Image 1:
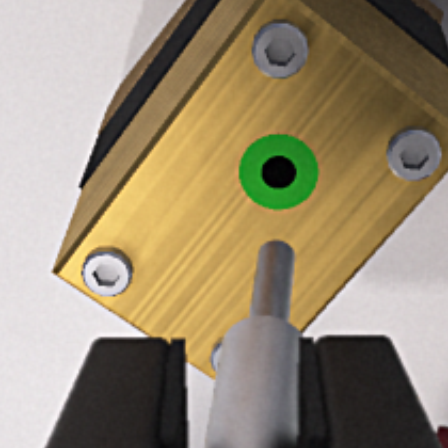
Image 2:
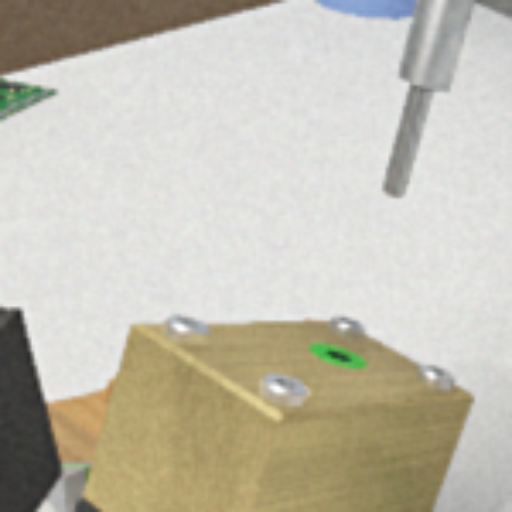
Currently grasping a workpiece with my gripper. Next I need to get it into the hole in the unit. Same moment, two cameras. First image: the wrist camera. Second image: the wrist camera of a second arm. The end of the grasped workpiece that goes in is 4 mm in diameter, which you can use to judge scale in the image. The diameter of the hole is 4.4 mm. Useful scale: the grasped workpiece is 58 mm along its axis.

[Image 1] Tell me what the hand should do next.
Swing the workpiece's rear end 3° right and 6° towards the camera, pivoting on its tip. Shift the workpiece 1.8 mm away from the camera. Then slide it straight in.
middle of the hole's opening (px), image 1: [278, 172]
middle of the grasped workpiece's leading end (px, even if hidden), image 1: [276, 253]
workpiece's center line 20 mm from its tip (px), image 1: [263, 365]
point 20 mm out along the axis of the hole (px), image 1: [276, 239]
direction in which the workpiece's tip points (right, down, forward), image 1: [0.08, -0.63, 0.78]
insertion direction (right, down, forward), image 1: [0.03, -0.54, 0.84]
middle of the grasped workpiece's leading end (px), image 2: [392, 195]
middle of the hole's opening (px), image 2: [338, 356]
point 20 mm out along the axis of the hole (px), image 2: [376, 242]
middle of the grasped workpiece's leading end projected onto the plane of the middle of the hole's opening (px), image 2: [339, 353]
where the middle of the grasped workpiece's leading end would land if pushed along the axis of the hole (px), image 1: [279, 158]
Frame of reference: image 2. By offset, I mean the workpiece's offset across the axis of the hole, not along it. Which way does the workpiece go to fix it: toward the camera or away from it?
Toward the camera, 1.8 mm.
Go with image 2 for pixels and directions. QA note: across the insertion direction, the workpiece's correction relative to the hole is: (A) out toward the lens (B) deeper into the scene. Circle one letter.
A
